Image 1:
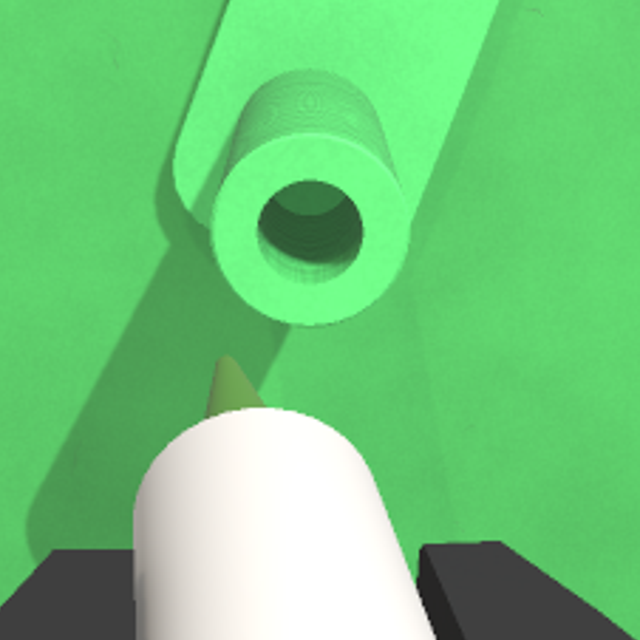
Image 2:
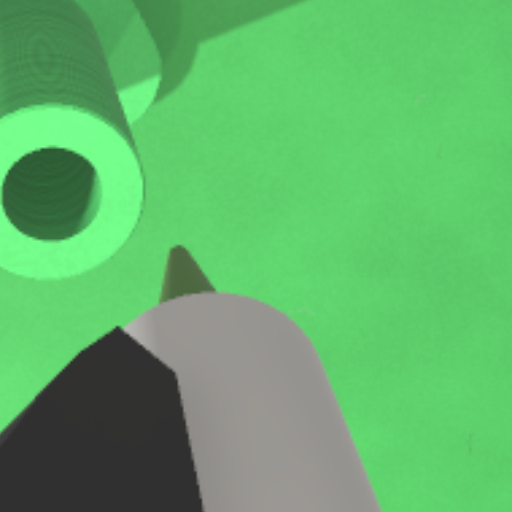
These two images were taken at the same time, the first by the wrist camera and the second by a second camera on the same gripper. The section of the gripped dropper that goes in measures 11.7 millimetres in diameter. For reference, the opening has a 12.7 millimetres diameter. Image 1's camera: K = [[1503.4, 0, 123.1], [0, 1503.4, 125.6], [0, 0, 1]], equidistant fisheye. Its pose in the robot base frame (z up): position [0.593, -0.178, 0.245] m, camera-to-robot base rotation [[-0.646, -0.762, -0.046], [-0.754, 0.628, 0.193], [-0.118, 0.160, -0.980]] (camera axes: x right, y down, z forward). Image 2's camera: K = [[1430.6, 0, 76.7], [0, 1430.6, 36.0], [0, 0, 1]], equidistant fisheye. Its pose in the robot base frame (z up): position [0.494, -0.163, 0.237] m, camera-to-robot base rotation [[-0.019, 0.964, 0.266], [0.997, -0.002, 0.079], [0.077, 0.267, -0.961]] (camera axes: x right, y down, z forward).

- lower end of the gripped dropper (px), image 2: (178, 255)
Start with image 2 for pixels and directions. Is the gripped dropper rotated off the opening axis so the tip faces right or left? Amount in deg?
3° right
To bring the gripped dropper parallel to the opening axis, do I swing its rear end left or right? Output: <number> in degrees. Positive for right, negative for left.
3
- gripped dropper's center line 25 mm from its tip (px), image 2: (196, 341)
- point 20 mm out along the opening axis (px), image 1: (310, 275)
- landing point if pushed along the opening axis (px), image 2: (153, 182)
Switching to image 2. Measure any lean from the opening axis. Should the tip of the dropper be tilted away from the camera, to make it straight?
No
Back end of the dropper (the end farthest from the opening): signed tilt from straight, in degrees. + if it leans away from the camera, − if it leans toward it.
-6°
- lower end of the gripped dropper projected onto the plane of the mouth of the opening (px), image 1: (236, 307)
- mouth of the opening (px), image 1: (310, 232)
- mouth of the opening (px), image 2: (51, 194)
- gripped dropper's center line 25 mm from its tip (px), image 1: (244, 457)
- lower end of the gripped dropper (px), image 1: (226, 366)
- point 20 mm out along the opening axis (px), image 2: (62, 260)
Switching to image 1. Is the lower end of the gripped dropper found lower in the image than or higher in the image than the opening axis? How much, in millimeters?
9 mm lower
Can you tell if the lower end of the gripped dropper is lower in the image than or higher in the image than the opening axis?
lower
